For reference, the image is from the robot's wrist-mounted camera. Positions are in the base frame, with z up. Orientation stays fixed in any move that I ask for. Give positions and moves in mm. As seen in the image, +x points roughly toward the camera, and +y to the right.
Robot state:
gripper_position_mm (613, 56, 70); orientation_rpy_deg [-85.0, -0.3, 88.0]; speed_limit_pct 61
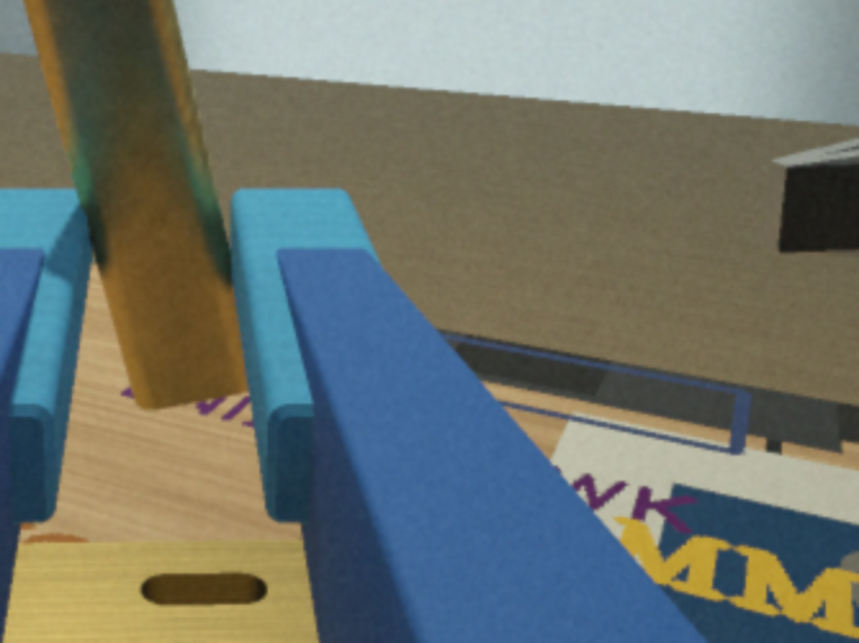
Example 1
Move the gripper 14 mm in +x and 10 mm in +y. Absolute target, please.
(627, 66, 70)

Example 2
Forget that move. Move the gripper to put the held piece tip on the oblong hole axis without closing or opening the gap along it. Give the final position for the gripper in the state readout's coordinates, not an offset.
(613, 57, 70)
